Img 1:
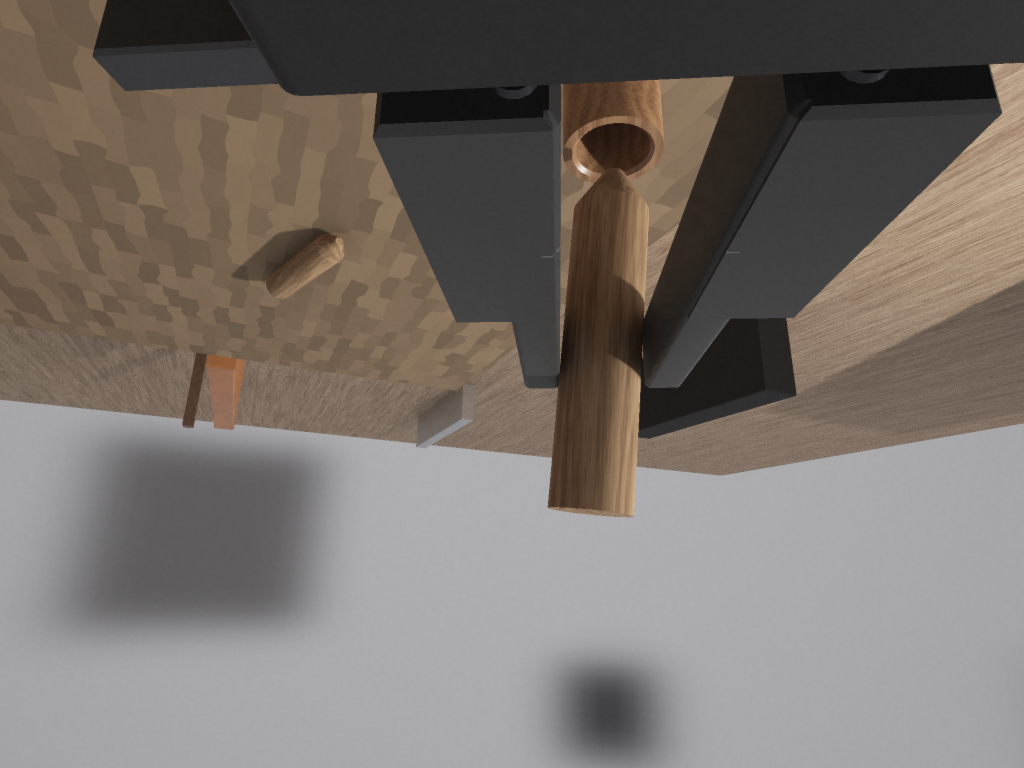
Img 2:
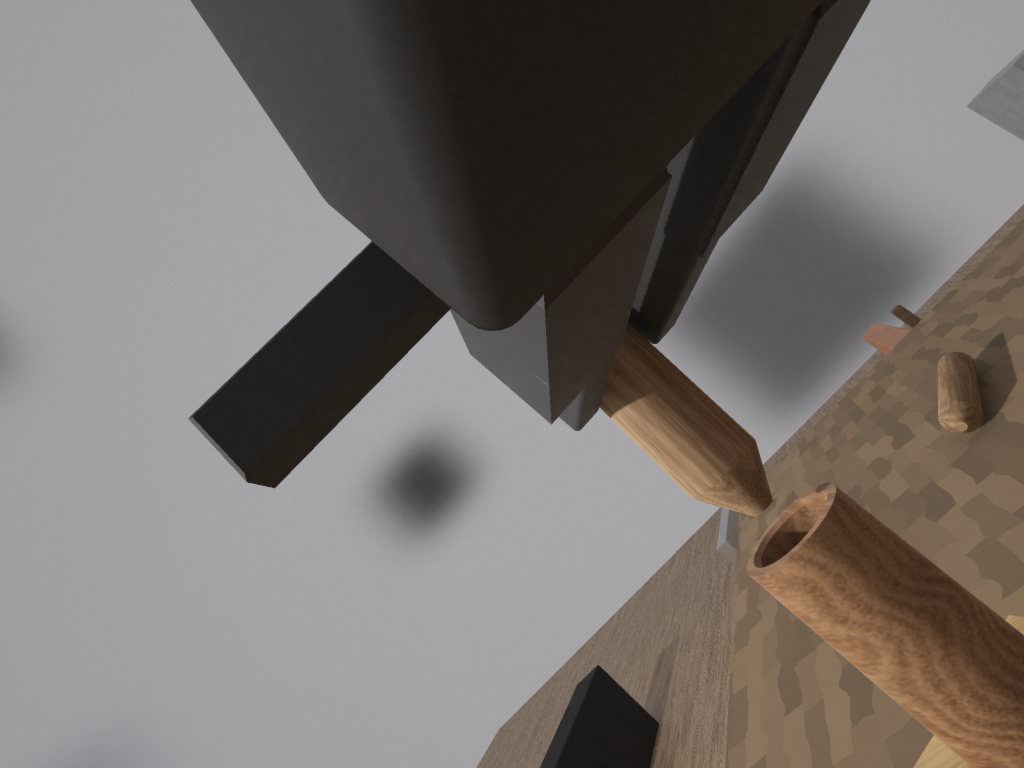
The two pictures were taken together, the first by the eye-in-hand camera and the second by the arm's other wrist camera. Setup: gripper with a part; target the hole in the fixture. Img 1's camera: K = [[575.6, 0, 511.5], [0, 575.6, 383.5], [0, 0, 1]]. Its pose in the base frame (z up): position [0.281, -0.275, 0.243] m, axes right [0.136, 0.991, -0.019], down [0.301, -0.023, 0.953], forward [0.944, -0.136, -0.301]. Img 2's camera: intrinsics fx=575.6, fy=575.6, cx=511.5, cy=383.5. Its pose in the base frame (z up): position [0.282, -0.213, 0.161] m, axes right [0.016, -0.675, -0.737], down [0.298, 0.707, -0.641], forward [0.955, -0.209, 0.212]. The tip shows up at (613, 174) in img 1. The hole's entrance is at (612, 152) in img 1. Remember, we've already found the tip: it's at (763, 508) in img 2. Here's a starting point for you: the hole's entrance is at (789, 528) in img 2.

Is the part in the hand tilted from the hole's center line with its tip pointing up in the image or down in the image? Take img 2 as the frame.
Down
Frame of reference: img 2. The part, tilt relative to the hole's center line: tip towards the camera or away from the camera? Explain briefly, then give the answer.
If it were straight, the part would be seen about 77° from end-on
It's seen about 80° from end-on
Its back end leans 80 - 77 = 3° away from the camera, so its tip points towards the camera
Answer: Towards
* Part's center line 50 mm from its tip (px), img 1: (603, 319)
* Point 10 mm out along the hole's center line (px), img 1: (613, 179)
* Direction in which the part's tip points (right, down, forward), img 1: [0.11, -0.96, 0.26]
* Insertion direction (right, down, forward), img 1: [0.02, -0.95, 0.30]
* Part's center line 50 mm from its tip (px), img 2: (627, 378)
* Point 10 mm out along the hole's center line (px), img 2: (757, 502)
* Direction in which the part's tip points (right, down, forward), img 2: [0.67, 0.69, -0.26]
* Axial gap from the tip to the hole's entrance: 8.0 mm
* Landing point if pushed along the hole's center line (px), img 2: (788, 528)
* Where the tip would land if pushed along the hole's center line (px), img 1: (612, 153)
